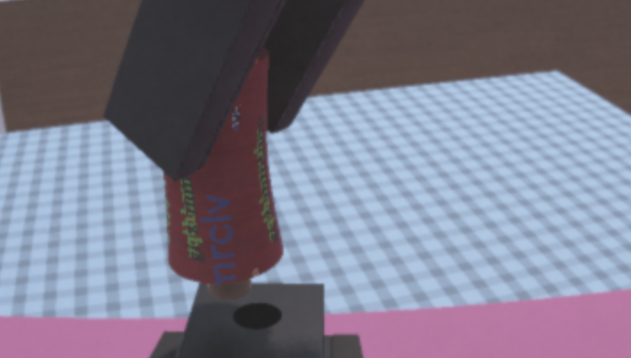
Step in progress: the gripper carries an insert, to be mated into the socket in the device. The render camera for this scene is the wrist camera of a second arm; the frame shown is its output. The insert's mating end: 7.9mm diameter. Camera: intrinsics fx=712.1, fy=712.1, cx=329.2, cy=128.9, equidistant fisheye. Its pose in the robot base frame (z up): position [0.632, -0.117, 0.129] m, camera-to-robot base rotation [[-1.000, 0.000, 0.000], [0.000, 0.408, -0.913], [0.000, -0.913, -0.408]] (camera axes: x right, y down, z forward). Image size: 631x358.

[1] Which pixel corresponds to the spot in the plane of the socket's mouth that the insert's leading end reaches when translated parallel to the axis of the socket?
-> (232, 314)
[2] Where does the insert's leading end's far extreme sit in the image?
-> (229, 277)
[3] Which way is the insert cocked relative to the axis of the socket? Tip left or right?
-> right
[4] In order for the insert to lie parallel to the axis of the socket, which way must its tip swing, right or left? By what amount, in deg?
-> left, 3°
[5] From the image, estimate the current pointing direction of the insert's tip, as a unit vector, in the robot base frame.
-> [-0.04, 0.08, -1.00]
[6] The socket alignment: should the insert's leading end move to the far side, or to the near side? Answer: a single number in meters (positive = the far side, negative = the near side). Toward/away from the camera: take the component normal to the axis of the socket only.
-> -0.0007
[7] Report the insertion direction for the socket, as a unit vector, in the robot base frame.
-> [0.00, 0.10, -0.99]
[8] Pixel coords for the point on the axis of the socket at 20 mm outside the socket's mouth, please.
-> (252, 217)
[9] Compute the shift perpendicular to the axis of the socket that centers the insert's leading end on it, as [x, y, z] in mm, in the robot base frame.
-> [-4.7, 0.0, 0.0]
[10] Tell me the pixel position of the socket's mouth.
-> (257, 315)
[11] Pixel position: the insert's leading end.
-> (230, 288)
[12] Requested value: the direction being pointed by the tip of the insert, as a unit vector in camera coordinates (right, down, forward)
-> [0.05, 0.94, 0.33]
